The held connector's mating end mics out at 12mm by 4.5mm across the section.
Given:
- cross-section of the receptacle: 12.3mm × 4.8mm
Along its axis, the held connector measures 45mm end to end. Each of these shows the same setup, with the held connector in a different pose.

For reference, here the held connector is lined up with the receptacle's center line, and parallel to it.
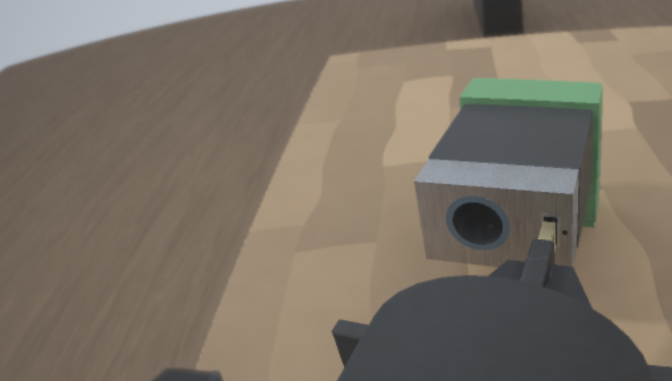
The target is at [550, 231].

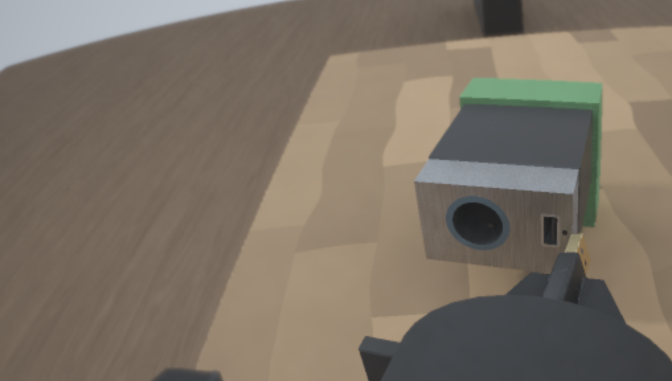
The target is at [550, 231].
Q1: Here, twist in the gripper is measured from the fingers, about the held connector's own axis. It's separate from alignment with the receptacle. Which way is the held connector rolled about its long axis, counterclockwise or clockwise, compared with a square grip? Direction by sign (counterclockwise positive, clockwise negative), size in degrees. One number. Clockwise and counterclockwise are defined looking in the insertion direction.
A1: 16
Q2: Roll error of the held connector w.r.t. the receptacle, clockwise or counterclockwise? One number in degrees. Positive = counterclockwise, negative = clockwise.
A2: 16
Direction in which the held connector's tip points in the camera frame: [0.37, -0.53, 0.76]
